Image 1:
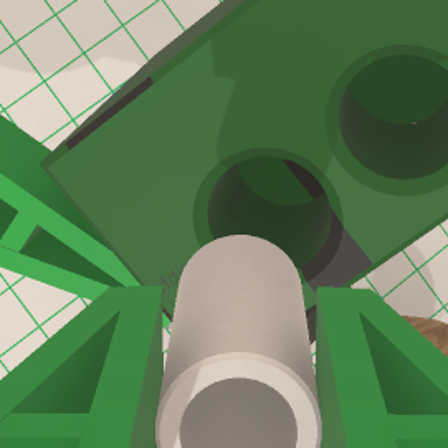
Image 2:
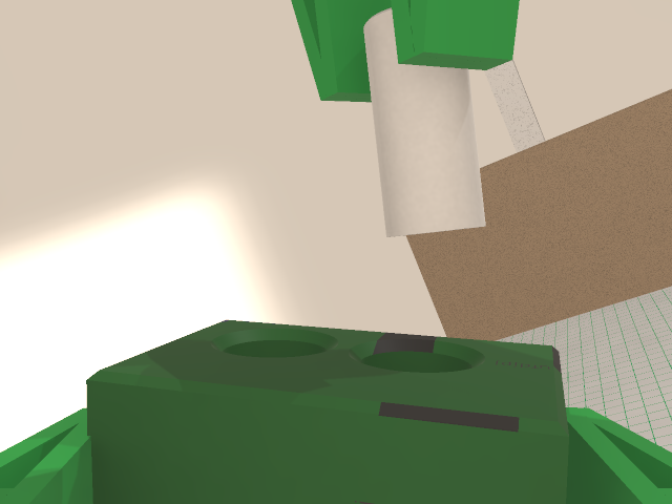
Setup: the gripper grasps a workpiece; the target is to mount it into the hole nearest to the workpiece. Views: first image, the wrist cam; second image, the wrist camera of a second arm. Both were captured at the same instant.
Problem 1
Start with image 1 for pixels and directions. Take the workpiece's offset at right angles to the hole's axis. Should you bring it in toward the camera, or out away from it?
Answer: In toward the camera
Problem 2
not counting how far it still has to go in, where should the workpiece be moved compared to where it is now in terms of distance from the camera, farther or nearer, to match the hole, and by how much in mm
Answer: nearer, 2.3 mm
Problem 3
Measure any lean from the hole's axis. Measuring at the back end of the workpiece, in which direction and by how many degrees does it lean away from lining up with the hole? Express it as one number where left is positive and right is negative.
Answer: -7°
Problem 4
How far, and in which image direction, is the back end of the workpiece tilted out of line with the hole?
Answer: 7° to the right
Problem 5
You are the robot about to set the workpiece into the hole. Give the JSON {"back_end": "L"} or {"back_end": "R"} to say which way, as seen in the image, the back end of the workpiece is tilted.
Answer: {"back_end": "R"}
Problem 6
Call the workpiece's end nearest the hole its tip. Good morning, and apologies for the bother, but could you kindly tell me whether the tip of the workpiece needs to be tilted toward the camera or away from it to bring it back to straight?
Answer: Toward
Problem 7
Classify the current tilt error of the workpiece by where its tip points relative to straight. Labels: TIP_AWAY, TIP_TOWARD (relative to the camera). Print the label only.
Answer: TIP_AWAY
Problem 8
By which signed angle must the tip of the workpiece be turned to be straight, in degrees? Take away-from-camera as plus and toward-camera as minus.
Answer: -6°
